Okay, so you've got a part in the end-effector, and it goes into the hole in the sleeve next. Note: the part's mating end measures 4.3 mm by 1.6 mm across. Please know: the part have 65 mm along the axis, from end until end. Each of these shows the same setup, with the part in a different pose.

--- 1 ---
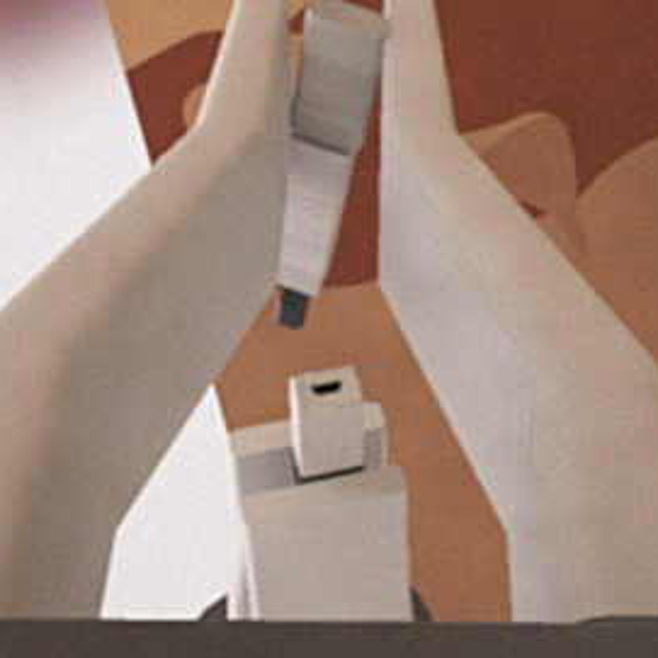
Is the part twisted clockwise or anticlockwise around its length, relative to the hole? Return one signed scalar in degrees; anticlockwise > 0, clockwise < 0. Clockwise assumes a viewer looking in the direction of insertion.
-31

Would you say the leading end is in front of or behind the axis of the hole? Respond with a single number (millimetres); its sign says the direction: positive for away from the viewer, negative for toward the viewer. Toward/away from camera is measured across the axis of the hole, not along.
7

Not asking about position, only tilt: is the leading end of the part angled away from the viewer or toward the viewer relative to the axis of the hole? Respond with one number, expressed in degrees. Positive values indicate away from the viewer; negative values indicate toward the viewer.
12
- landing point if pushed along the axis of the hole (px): (289, 351)
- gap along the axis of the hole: 6 mm

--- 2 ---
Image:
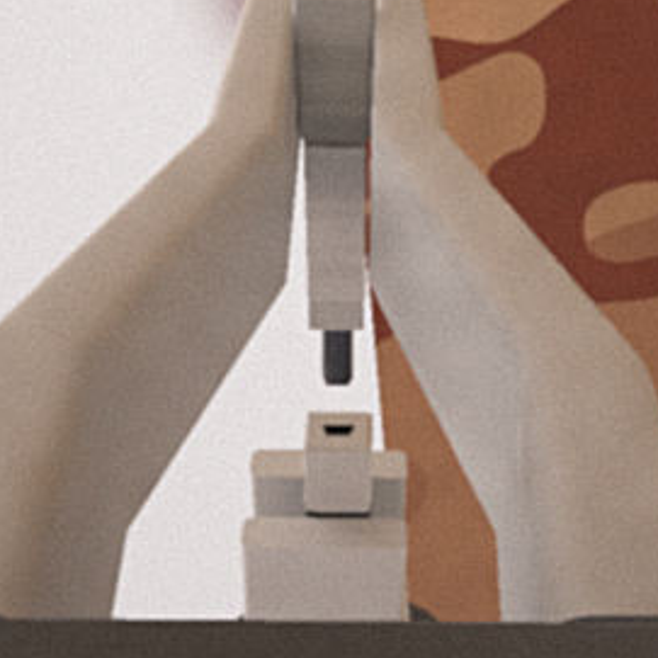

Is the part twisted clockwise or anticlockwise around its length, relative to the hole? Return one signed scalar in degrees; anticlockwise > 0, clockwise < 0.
0

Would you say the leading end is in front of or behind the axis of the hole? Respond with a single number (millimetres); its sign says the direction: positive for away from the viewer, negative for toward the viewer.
0

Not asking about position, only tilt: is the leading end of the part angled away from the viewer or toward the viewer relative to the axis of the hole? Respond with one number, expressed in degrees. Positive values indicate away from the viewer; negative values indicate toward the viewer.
0
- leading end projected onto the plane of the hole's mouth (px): (338, 430)
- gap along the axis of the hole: 11 mm

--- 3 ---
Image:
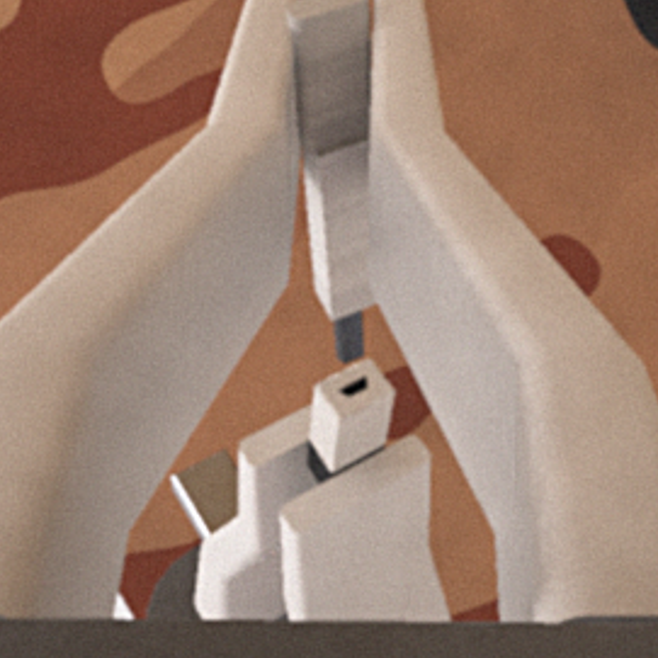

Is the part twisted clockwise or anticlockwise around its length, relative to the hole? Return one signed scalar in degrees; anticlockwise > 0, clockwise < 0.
-8

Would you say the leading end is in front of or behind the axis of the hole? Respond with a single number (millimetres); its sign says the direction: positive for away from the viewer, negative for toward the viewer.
1

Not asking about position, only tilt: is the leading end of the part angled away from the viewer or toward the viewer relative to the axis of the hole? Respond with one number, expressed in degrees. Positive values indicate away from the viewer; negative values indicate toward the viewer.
-1
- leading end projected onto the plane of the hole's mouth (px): (349, 379)
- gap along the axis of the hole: 6 mm

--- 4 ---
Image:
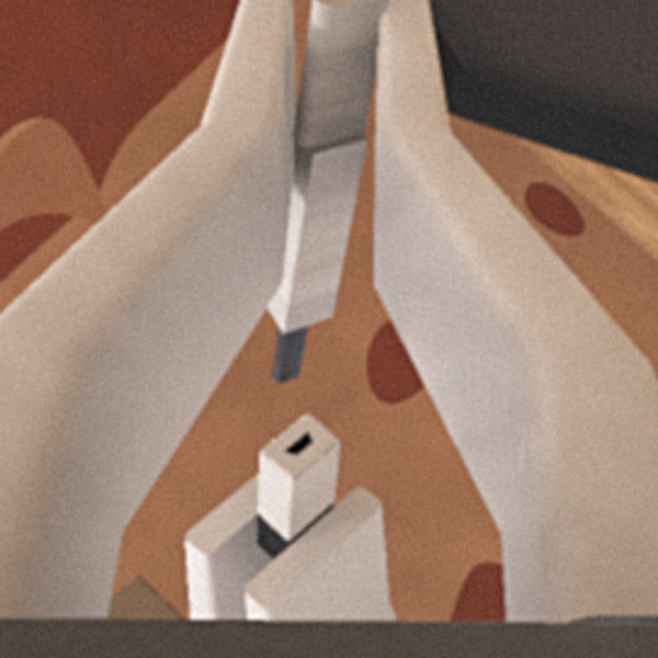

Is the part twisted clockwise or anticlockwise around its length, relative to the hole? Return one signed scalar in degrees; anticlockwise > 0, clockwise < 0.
-17

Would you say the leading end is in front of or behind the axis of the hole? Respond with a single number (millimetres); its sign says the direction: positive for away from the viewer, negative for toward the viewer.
3

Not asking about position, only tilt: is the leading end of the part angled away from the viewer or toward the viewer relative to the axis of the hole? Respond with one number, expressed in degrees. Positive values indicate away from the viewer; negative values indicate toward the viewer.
0
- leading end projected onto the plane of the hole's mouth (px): (284, 428)
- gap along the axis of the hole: 12 mm

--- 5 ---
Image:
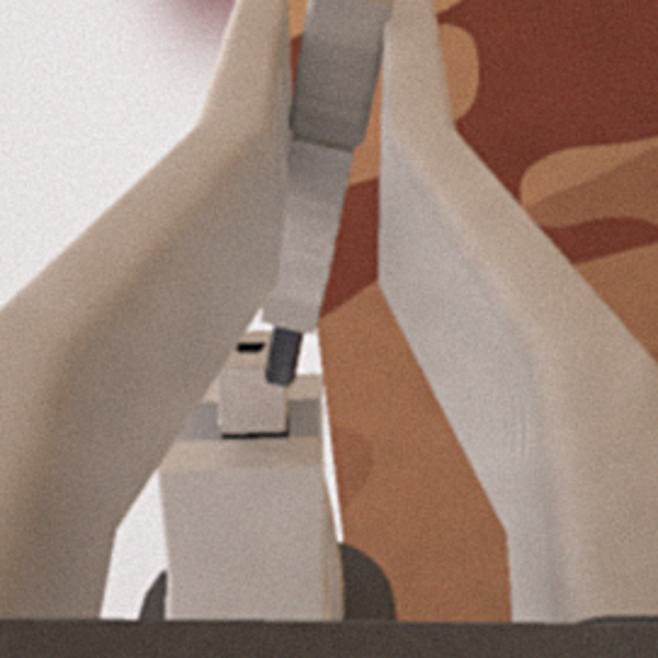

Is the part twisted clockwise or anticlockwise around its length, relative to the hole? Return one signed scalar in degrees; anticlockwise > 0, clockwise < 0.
-12

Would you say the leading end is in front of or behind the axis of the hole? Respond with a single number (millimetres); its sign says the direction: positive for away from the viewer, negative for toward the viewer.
-8
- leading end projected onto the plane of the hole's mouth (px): (279, 389)
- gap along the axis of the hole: 2 mm

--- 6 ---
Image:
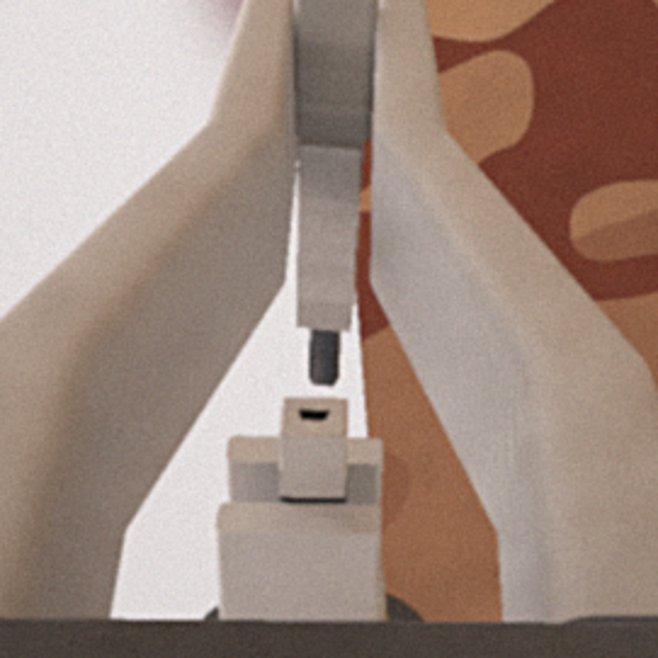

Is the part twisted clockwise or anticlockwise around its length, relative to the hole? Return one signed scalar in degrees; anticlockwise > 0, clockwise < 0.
-4

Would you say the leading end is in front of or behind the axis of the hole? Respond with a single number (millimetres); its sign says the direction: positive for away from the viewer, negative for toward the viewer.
-2

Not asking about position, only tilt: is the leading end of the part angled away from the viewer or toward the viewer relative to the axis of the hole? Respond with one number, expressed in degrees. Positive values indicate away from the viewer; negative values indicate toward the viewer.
0
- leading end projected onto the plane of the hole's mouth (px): (323, 424)
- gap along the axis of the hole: 9 mm

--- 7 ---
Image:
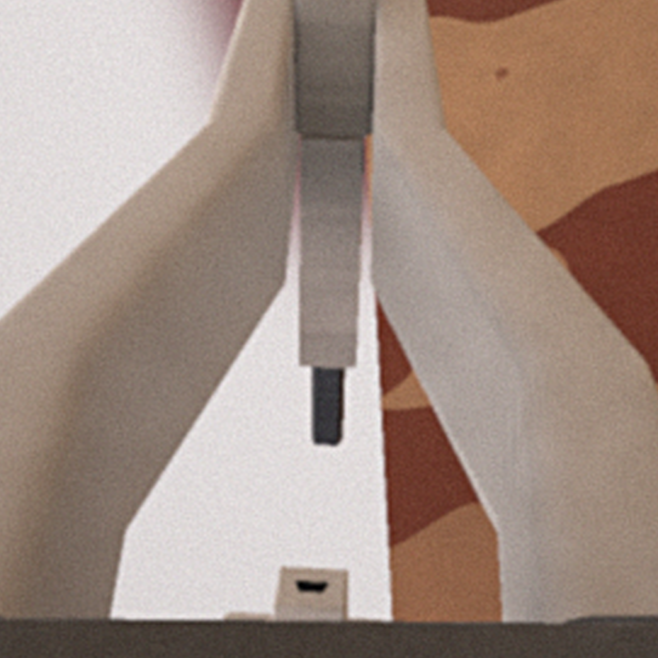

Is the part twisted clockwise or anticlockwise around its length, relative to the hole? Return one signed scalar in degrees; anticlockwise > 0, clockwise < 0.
2

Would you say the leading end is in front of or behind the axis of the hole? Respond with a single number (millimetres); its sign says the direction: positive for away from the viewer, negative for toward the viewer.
4

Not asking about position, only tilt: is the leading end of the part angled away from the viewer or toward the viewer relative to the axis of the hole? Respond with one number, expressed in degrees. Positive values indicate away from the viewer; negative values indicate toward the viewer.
-4
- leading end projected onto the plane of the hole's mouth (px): (326, 564)
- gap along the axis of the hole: 23 mm

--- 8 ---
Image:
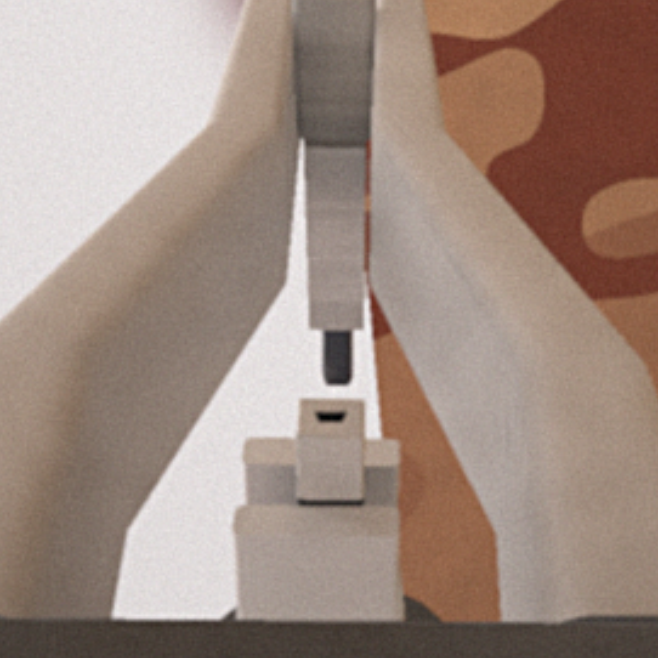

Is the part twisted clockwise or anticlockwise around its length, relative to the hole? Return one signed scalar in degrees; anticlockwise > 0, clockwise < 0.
0

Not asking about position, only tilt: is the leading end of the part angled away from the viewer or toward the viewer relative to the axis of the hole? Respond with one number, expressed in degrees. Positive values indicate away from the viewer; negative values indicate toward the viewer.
0
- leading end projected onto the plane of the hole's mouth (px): (338, 416)
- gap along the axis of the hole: 8 mm
